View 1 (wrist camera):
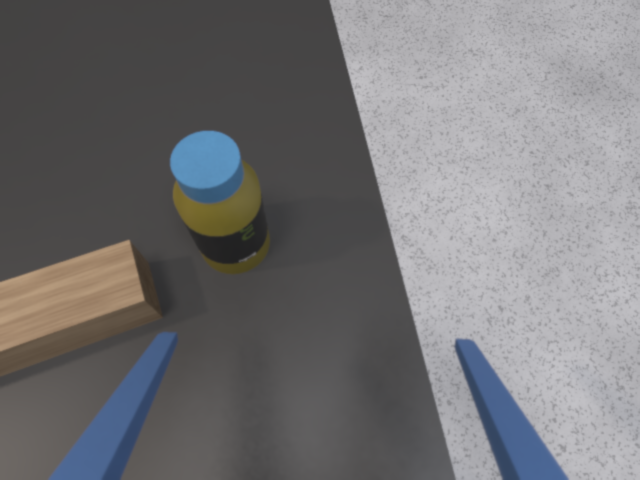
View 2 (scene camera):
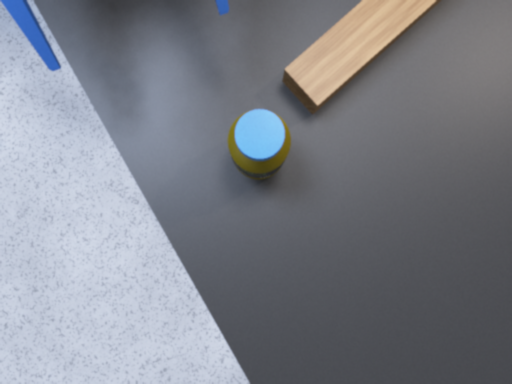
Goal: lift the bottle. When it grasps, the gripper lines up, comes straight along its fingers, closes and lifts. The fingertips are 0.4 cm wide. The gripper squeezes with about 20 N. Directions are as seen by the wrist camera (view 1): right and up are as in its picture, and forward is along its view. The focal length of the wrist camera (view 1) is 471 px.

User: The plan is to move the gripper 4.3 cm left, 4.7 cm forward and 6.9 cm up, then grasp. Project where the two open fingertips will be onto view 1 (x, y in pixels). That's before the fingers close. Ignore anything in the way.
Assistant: [111, 158] and [326, 163]

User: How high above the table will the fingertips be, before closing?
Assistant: 6.6 cm

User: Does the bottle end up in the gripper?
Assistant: Yes.
